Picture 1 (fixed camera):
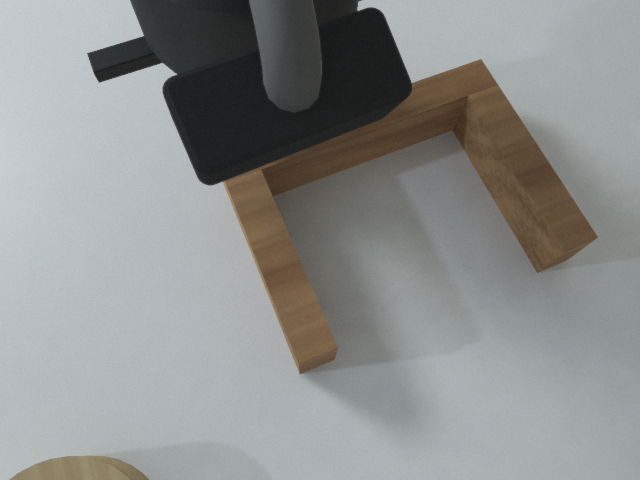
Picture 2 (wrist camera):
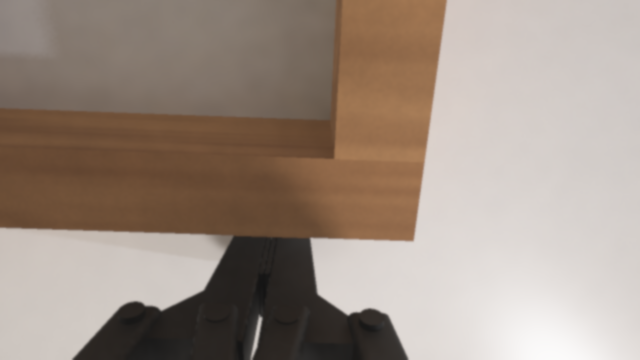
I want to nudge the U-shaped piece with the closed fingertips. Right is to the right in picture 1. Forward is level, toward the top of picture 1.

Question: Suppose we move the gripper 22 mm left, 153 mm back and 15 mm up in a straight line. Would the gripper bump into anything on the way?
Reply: Yes
